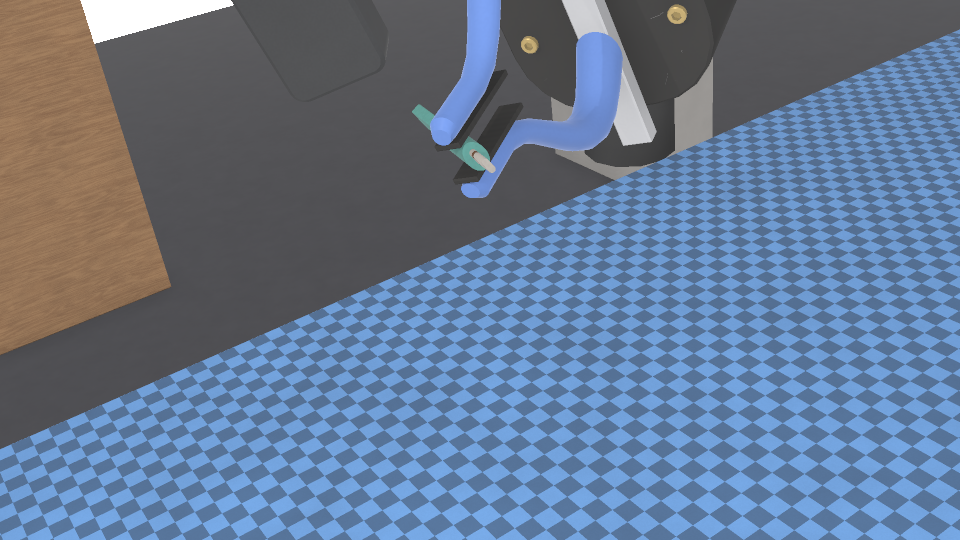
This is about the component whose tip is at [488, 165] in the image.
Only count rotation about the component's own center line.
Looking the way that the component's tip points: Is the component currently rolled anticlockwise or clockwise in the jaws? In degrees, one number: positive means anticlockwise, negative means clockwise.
-14
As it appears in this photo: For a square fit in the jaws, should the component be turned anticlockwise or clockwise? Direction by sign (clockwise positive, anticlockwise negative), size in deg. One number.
14
